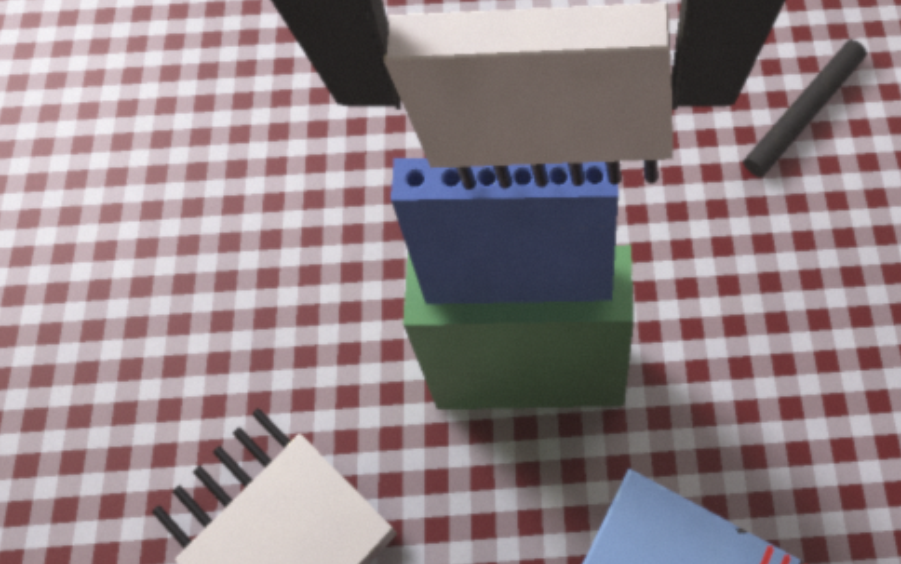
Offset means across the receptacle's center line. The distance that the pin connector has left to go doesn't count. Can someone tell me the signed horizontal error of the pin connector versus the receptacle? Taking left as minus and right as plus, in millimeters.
+8 mm
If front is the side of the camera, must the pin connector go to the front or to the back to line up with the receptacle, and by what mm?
To the back, 3 mm.
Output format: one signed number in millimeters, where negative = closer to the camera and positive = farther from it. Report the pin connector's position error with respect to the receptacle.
-3
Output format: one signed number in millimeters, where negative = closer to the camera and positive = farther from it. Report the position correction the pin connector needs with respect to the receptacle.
3
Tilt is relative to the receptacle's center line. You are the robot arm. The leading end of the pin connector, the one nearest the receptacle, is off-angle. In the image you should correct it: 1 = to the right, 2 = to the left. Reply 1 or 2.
2
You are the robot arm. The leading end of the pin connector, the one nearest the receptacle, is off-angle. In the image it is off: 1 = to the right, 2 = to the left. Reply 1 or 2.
1
